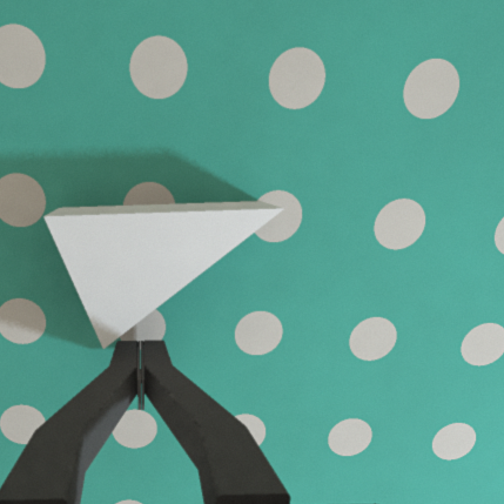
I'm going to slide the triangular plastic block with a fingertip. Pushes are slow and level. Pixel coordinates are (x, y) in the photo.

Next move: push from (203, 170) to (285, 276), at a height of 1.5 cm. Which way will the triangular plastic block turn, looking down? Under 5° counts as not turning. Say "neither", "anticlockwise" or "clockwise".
clockwise
